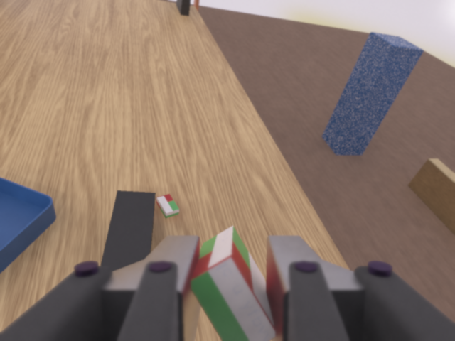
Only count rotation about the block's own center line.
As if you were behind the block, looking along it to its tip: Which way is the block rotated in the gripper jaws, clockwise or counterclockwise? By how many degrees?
30.6° counterclockwise
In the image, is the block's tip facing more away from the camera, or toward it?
Away
